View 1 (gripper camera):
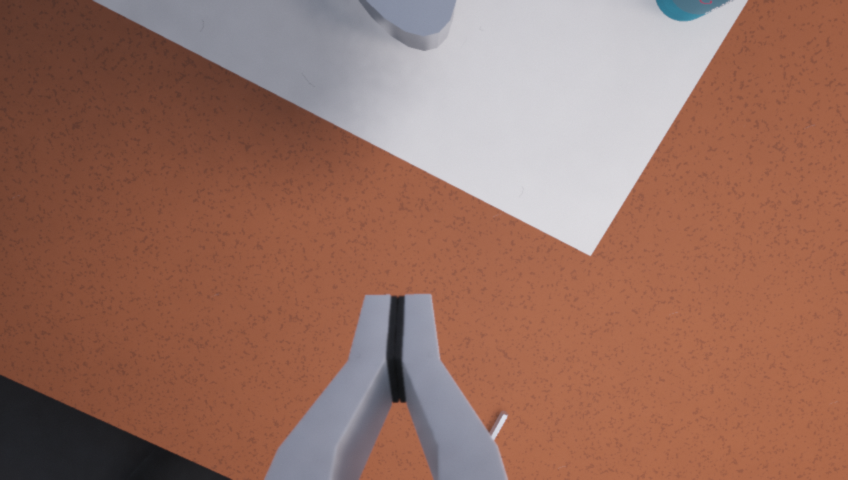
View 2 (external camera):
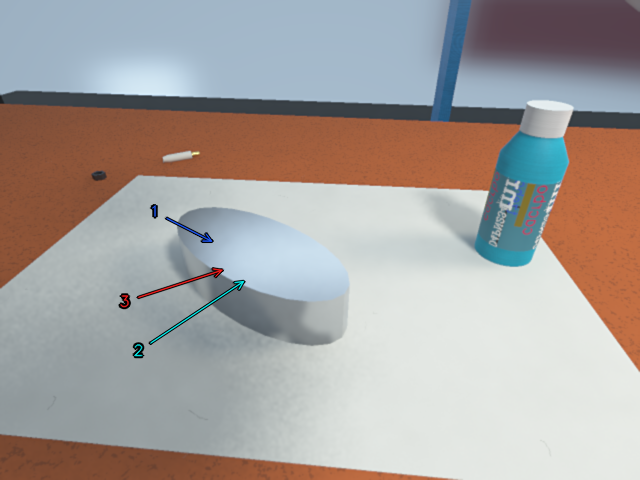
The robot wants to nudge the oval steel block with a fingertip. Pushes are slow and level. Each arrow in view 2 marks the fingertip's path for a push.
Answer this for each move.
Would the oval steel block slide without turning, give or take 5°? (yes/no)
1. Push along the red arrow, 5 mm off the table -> no
